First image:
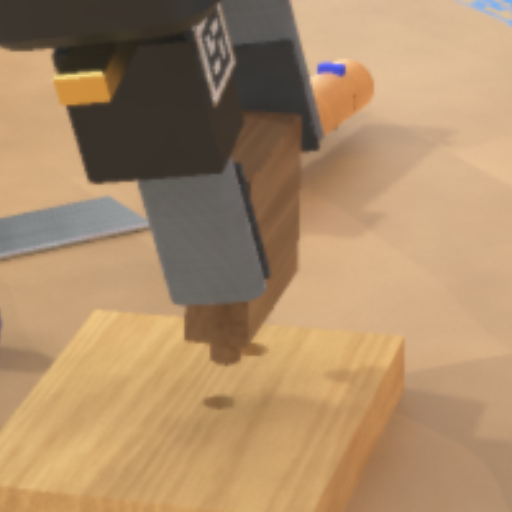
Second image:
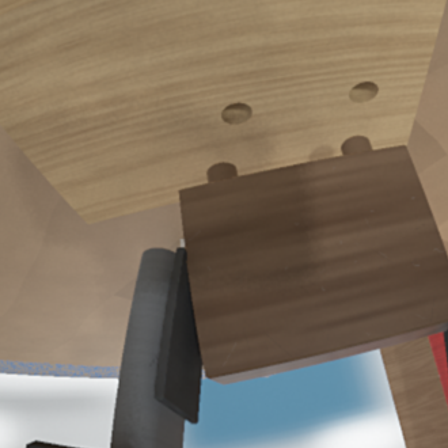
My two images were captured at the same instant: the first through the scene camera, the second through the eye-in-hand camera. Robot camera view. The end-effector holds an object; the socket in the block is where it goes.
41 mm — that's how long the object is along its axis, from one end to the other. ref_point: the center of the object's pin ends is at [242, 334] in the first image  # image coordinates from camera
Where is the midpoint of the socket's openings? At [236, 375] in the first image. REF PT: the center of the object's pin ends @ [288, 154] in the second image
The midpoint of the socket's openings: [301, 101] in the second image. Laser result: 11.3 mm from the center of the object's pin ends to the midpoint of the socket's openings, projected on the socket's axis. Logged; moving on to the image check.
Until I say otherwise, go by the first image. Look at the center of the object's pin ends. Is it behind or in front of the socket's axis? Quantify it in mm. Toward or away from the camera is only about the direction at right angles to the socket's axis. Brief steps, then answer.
The first image: leading end at [242, 334], socket at [236, 375]
The second image: leading end at [288, 154], socket at [301, 101]
Let g be the gap along the axis, d the offset away from the first image's camera, and s the offset to the right in the first image
s ≈ 1.4 mm
In the first image it looks 8.2 mm out along the axis: 0.92 g + 0.4 d = 8.2
In the second image it looks -5.4 mm across the axis (right is positive): 1.0 d + 0.09 s = -5.4
Solving: g = 11.3 mm, d = -5.5 mm
So: in front, 5.5 mm
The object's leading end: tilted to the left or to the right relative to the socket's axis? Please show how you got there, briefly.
Leading end at [242, 334]
30 mm back along its center line: [244, 195]
If it were straight, that would be at [239, 196]
The difference has a component of 5.7 px to the right
At about 5.09 px/mm, that's 5.7 / 5.09 = 1.1 mm
Its rear end leans asin(1.1 / 30) = 2° that way, so its leading end points to the left
So: left
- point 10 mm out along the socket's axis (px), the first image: [235, 330]
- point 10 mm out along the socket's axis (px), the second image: [311, 137]
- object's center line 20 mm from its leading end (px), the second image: [310, 243]
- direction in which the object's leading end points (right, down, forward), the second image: [-0.24, -0.91, 0.34]
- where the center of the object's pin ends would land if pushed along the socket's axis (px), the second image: [278, 114]
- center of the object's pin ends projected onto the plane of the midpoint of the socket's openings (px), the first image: [243, 386]
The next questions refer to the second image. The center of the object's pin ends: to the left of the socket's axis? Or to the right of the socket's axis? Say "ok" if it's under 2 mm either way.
left
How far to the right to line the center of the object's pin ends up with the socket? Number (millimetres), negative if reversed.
5.3
